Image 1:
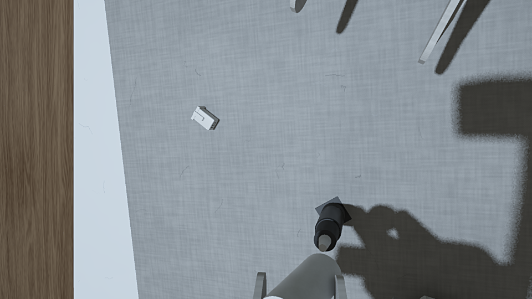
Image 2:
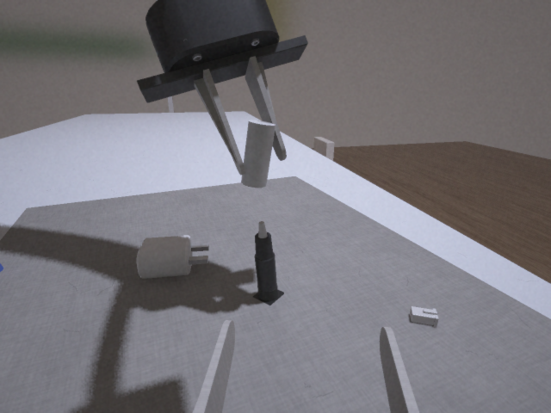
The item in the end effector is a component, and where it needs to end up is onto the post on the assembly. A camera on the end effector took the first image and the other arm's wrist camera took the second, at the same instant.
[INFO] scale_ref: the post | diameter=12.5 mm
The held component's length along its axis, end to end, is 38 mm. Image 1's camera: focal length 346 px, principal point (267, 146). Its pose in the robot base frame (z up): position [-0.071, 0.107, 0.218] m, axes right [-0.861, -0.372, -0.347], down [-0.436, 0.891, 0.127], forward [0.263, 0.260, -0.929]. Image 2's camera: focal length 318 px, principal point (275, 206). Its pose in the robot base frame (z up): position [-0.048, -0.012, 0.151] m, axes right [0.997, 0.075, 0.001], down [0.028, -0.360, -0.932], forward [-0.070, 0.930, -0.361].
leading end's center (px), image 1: (322, 273)
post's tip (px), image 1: (322, 248)
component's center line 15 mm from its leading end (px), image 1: (307, 289)
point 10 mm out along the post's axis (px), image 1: (320, 256)
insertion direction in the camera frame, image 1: [0.26, -0.07, 0.96]
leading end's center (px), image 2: (253, 183)
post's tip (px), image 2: (261, 222)
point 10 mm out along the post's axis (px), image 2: (260, 209)
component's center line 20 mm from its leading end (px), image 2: (258, 152)
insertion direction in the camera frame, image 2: [0.06, 0.90, 0.44]
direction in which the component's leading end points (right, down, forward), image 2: [-0.15, 0.92, 0.36]
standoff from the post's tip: 29 mm
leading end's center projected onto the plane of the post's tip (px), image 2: (257, 224)
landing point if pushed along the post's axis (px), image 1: (328, 247)
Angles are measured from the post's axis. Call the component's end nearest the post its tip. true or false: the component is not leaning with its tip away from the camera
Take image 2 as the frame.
true
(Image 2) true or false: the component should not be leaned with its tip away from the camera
false
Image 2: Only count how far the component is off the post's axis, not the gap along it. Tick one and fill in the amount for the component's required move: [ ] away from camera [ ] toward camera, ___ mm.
Away from camera, 2 mm
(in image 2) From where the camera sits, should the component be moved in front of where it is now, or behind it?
behind
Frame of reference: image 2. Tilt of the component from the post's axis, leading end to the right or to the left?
left
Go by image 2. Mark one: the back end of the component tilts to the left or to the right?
right
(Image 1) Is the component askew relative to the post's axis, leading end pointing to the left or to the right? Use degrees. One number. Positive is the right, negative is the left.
12.8
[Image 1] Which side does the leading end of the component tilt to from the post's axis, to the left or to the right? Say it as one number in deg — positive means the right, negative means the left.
12.8
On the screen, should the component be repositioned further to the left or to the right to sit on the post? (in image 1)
It should be repositioned further to the left.
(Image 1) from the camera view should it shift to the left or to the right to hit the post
to the left
